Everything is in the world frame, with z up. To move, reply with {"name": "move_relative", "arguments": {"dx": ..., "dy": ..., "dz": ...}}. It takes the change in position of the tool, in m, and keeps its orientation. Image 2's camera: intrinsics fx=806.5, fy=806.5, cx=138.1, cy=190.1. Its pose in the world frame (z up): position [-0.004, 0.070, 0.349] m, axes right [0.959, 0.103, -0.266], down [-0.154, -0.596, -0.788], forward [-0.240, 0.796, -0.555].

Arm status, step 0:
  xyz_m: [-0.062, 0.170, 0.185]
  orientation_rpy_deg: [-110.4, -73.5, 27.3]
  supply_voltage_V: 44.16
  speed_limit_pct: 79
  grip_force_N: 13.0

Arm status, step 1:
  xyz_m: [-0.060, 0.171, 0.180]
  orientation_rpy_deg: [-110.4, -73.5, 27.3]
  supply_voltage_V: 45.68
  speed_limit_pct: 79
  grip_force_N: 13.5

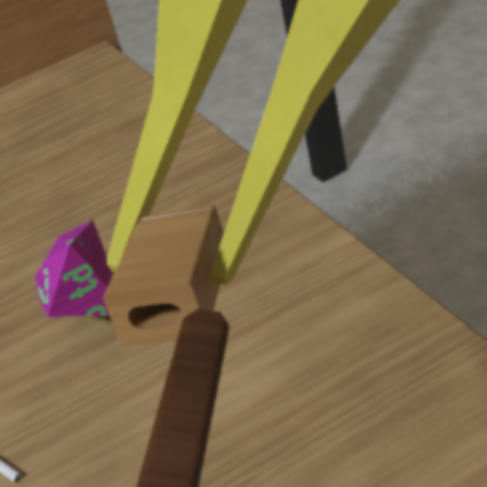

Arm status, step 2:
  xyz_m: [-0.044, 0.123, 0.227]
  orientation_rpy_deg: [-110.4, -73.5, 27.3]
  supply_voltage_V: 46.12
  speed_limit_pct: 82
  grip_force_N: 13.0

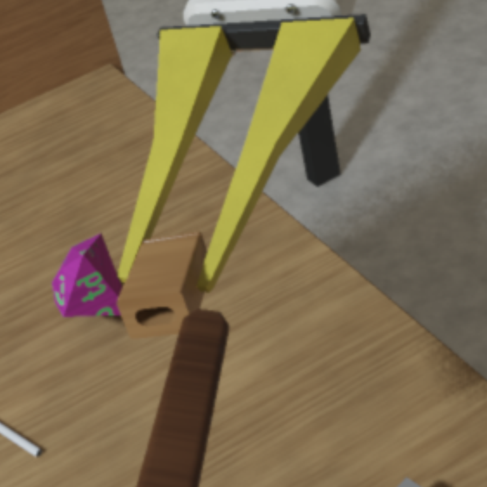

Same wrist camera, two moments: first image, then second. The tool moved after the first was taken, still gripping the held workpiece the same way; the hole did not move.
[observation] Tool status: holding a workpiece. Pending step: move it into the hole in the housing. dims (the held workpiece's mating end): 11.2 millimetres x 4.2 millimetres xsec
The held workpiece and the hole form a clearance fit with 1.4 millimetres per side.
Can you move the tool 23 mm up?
{"name": "move_relative", "arguments": {"dx": 0.000, "dy": 0.000, "dz": 0.023}}

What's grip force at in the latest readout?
13.0 N
